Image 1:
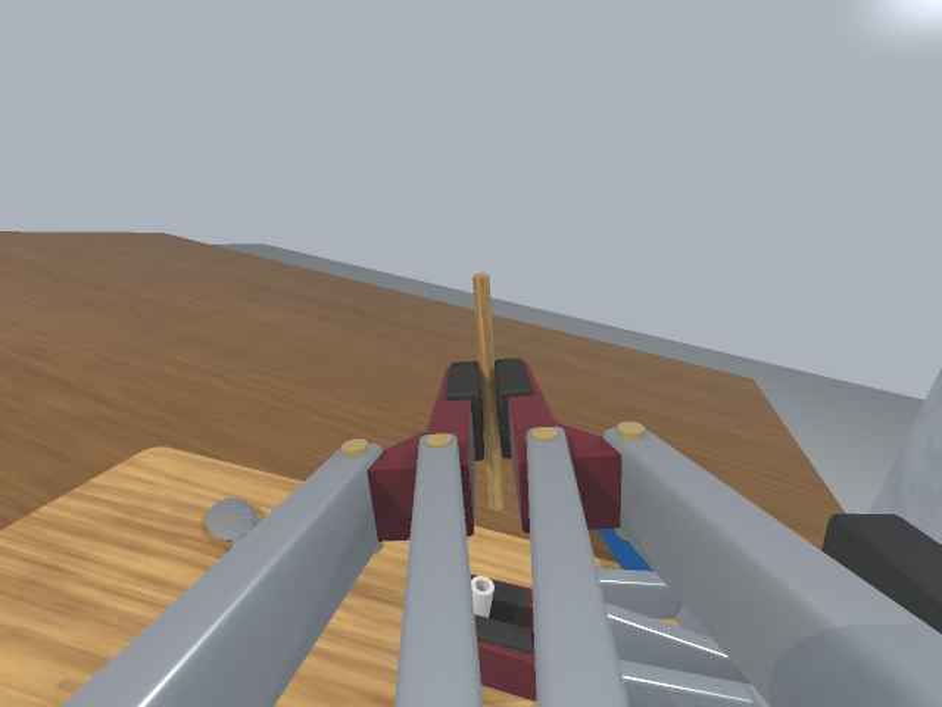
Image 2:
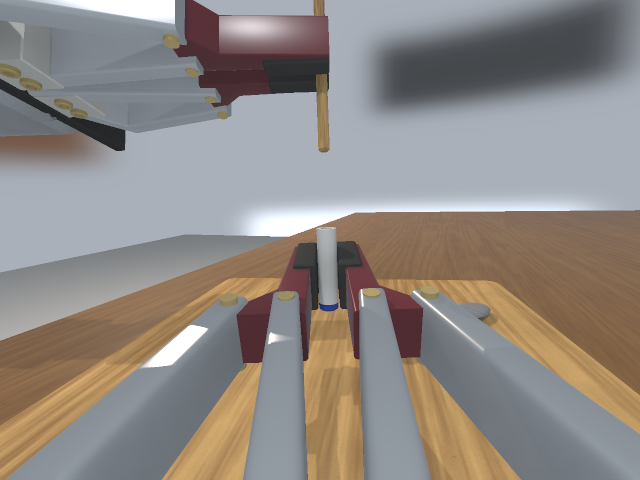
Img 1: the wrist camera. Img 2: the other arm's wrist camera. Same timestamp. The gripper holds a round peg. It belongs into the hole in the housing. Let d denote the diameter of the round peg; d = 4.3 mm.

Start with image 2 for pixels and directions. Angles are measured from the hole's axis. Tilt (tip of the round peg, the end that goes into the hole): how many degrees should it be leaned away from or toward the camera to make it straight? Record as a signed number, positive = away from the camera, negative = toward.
12°
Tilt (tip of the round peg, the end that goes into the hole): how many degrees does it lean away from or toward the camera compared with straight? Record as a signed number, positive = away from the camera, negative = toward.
-12°
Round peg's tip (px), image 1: [496, 508]
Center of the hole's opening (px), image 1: [482, 585]
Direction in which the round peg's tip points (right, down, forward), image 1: [0.07, 0.95, 0.29]
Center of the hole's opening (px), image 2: [326, 228]
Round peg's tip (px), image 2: [324, 151]
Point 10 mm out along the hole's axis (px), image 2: [325, 202]
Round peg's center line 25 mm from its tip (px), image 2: [321, 87]
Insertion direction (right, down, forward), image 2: [0.03, 0.99, 0.13]
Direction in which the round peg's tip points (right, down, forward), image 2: [0.03, 1.00, -0.08]
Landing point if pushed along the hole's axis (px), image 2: [326, 228]
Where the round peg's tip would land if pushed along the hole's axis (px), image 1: [482, 585]
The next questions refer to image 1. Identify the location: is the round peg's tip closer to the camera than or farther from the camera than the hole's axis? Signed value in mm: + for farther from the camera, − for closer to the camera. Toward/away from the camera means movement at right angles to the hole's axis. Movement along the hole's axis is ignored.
0.0
